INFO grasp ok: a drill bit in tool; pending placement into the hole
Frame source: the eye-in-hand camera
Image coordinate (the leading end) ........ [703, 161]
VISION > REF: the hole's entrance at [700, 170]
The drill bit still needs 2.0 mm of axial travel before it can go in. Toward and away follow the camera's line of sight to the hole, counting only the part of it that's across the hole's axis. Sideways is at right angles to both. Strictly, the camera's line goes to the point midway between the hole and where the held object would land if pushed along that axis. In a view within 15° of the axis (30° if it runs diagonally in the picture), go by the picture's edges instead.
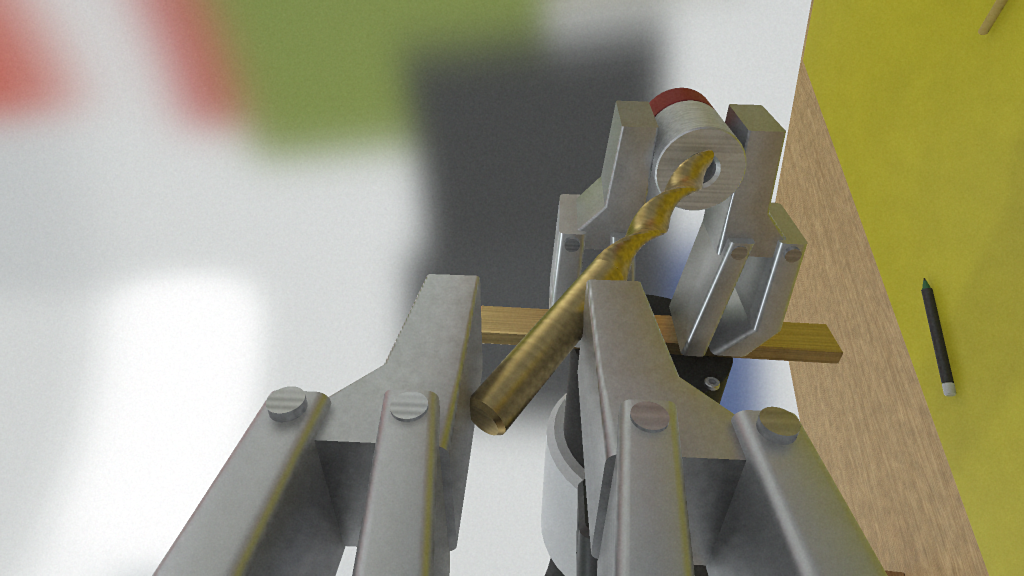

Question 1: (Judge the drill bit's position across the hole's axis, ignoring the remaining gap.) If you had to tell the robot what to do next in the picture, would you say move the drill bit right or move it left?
I'd say move it left.
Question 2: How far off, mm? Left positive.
-1.7 mm
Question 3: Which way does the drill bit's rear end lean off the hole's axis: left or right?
Left
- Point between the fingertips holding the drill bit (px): [531, 327]
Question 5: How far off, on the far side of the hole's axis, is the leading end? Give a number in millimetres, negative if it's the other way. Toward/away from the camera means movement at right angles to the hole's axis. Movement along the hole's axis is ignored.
-2.7
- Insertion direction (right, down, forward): [0.08, -0.56, 0.83]
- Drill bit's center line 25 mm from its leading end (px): [661, 211]
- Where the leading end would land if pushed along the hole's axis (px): [702, 158]
